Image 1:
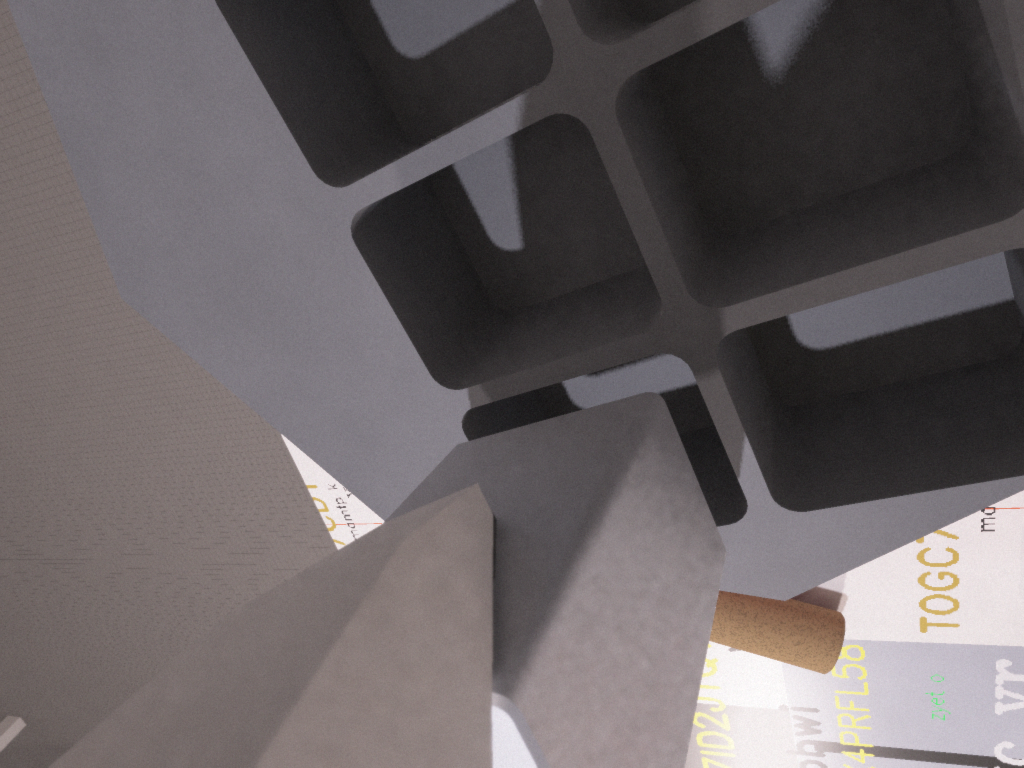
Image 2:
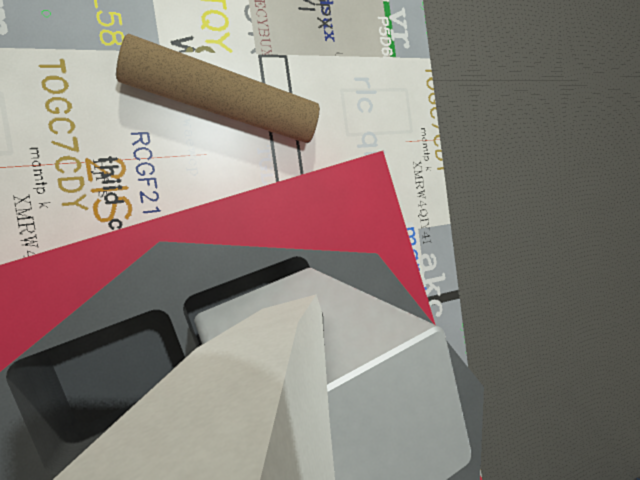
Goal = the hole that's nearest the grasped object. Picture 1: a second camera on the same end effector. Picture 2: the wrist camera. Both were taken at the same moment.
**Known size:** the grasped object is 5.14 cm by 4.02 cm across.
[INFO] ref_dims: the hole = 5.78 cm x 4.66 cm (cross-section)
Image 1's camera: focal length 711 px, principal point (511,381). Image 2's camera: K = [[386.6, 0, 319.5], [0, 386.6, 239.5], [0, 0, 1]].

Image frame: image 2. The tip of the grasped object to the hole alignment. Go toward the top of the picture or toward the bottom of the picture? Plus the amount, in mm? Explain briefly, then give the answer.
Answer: Tip at (271,333), hole at (262,324)
Gap along the axis ≈ 14.0 mm
Pushed straight in, it lands at (263,326)
Its miss has a component of 2.7 px toward the bottom of the picture
Scale that way ≈ 2.27 px/mm
Offset = 2.7 / 2.27 = 1.2 mm
So: 1.2 mm up
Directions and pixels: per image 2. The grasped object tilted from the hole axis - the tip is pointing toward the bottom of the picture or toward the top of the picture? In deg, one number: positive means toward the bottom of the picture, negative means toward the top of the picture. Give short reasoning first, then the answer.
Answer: Tip at (271,333)
50 mm back along its center line: (320,390)
If it were straight, that would be at (311,371)
The difference has a component of 20.7 px toward the bottom of the picture
At about 3.47 px/mm, that's 20.7 / 3.47 = 6.0 mm
Its rear end leans asin(6.0 / 50) = 7° that way, so its tip points toward the top of the picture
So: -7
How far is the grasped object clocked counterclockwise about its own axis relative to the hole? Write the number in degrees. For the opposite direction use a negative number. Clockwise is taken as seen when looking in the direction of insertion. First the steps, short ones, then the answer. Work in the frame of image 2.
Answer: Across its tip, its midline runs from (212,360) to (324,309)
Matched to the hole, that would run from (211,360) to (324,309)
So it's rolled about 1° counterclockwise
So: 1
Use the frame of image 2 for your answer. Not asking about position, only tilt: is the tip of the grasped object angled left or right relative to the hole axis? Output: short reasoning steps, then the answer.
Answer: Tip at (271,333)
50 mm back along its center line: (320,390)
If it were straight, that would be at (311,371)
The difference has a component of 10.2 px right
At about 3.28 px/mm, that's 10.2 / 3.28 = 3.1 mm
Its rear end leans asin(3.1 / 50) = 4° that way, so its tip points left
So: Left
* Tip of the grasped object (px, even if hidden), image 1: (583,498)
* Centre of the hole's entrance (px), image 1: (599,465)
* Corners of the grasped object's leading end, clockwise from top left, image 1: (455,447), (657,391), (725,555), (523,585)
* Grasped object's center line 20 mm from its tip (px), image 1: (554,552)
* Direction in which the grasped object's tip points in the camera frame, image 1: [0.37, -0.38, 0.85]
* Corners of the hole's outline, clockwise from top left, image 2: (178,299), (305,252), (335,345), (216,402)
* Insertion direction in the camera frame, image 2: [-0.35, 0.01, 0.94]
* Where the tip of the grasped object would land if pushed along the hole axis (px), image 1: (596,461)
